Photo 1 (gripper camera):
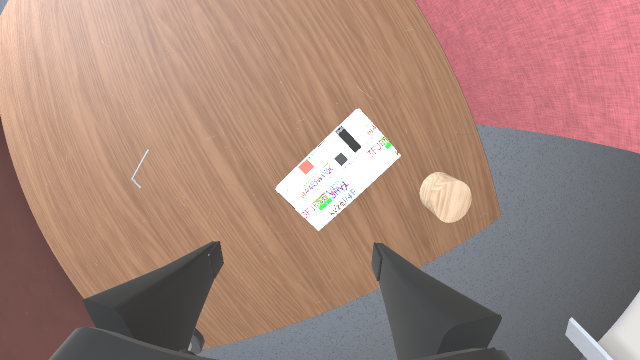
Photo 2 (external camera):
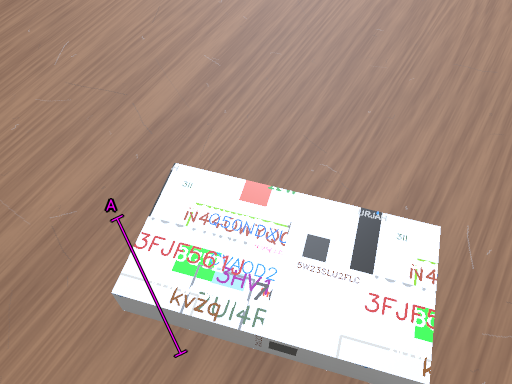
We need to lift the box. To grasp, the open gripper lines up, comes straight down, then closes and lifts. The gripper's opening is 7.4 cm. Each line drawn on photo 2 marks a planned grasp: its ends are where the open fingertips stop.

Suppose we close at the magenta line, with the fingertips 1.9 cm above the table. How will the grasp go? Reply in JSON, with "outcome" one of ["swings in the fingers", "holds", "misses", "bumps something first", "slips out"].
{"outcome": "slips out"}
